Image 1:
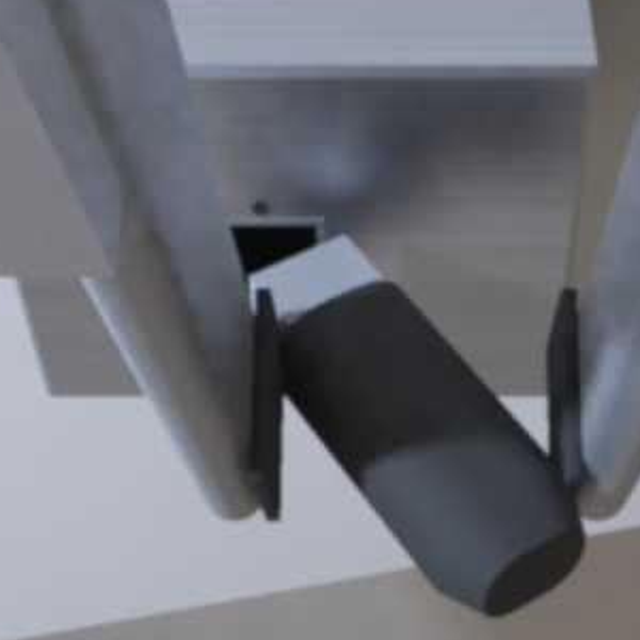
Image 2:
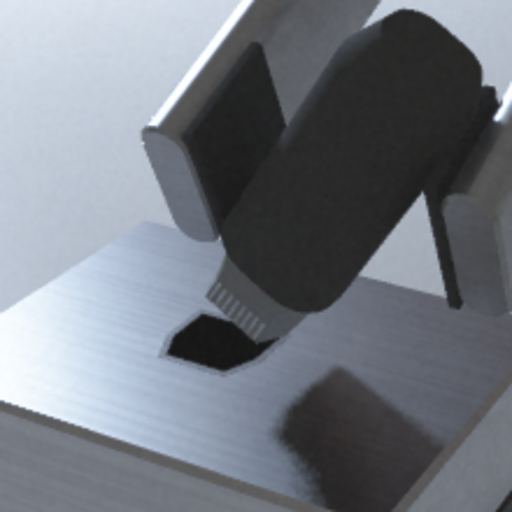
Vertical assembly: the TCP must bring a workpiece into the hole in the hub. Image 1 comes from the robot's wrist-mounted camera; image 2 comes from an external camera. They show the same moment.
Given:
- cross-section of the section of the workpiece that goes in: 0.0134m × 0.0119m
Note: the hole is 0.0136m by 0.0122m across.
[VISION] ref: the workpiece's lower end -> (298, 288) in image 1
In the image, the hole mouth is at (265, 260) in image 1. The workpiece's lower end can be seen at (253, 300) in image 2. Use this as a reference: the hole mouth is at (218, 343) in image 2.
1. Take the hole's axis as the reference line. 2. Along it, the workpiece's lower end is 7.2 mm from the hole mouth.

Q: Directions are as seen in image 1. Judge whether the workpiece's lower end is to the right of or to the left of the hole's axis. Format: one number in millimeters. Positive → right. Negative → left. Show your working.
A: Tip at (298, 288), hole at (265, 260)
Gap along the axis ≈ 7.2 mm
Pushed straight in, it lands at (301, 249)
Its miss has a component of 35.0 px right
Scale that way ≈ 7.9 px/mm
Offset = 35.0 / 7.9 = 4.4 mm
Answer: +4.4
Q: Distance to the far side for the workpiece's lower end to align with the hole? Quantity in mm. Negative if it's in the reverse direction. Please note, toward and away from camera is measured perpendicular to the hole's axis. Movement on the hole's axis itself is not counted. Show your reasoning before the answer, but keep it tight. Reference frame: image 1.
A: Image 1: tip at (298, 288), hole at (265, 260)
Image 2: tip at (253, 300), hole at (218, 343)
Let g be the gap along the axis, d the offset away from image 1's camera, and s the offset to the right in image 1
s ≈ 4.4 mm
In image 1 it looks 2.9 mm out along the axis: 0.68 g + 0.74 d - 0.01 s = 2.9
In image 2 it looks 5.7 mm out along the axis: 0.86 g - 0.38 d - 0.34 s = 5.7
Solving: g = 7.2 mm, d = -2.6 mm
Answer: +2.6
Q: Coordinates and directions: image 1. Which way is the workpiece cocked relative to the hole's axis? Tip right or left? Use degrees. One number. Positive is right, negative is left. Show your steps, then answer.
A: Tip at (298, 288)
30 mm back along its center line: (433, 451)
If it were straight, that would be at (285, 477)
The difference has a component of 146.6 px right
At about 8.92 px/mm, that's 146.6 / 8.92 = 16.4 mm
Its back end leans asin(16.4 / 30) = 33° that way, so its tip points left
Answer: -33
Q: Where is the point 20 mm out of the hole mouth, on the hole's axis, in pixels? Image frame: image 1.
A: (254, 375)
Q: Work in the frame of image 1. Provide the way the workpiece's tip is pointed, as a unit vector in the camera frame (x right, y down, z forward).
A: [-0.55, -0.68, 0.49]
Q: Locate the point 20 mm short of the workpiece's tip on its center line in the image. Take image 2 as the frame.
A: (318, 209)
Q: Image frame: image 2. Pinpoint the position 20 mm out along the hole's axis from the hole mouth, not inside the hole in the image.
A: (213, 215)
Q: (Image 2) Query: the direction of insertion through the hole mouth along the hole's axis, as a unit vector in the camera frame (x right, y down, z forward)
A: [-0.01, 0.90, 0.43]
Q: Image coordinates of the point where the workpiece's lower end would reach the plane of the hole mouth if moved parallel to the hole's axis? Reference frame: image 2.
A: (254, 345)
